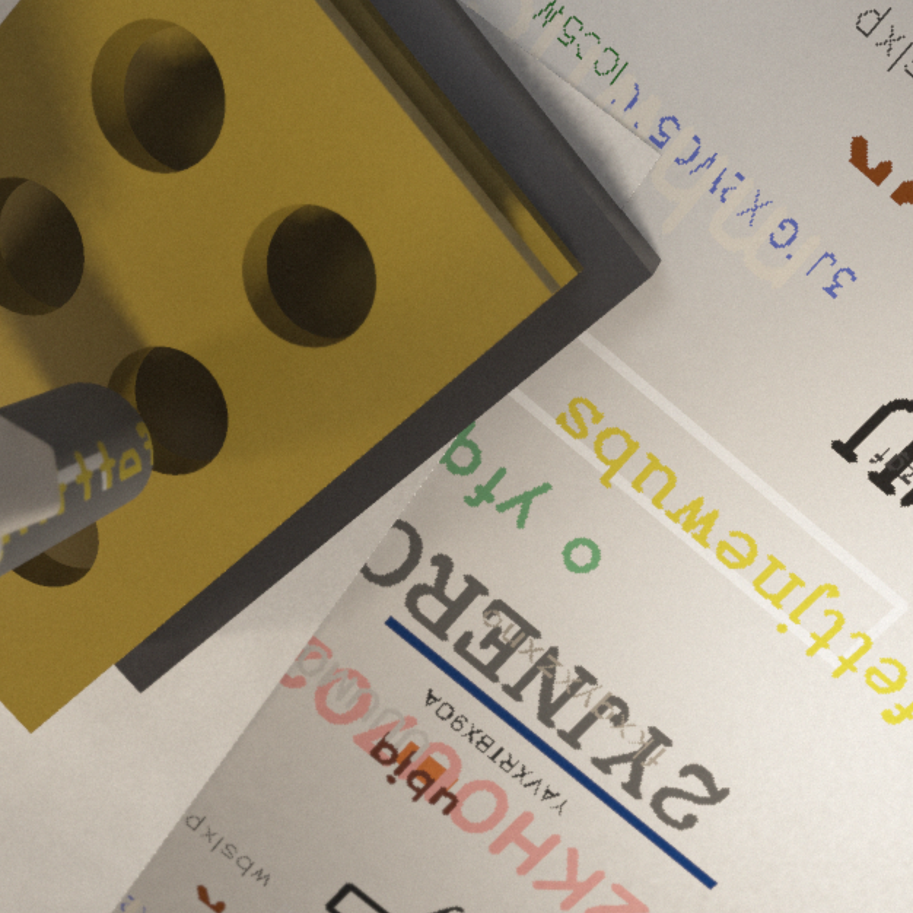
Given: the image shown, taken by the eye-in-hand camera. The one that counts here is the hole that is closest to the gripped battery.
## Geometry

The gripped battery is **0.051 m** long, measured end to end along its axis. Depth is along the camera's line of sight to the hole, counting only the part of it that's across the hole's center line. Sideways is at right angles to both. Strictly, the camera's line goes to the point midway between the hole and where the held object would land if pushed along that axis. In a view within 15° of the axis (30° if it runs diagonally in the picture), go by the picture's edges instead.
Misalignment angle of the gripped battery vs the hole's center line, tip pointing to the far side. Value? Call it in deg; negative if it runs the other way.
0
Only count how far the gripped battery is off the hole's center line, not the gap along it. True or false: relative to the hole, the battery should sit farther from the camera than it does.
False
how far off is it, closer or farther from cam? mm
farther, 5 mm
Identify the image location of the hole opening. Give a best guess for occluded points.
(166, 411)
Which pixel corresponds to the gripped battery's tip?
(94, 445)
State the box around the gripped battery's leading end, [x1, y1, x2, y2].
[36, 381, 154, 507]
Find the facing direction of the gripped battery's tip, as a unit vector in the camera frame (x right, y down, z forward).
[0.19, -0.31, 0.93]
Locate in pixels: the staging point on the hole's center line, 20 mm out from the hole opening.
(68, 456)
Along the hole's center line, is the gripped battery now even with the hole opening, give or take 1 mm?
No
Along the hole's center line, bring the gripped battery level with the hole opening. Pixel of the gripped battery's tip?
(136, 426)
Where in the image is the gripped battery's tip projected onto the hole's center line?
(126, 429)
